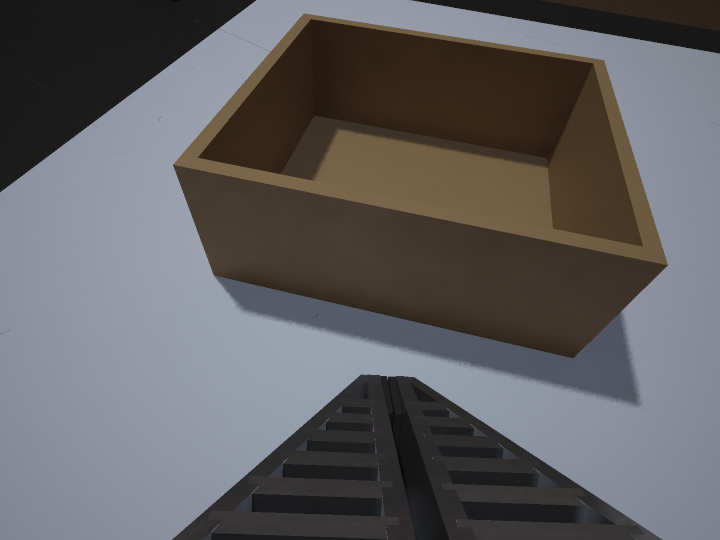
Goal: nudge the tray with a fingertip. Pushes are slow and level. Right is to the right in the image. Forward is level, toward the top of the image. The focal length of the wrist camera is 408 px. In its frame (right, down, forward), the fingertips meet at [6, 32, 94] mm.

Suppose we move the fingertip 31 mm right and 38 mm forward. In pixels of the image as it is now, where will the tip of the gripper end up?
[487, 281]

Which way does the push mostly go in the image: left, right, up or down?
up

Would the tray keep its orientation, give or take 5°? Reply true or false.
false

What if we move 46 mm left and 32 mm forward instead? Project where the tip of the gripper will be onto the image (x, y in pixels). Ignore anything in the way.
[214, 289]

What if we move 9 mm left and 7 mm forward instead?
[346, 377]
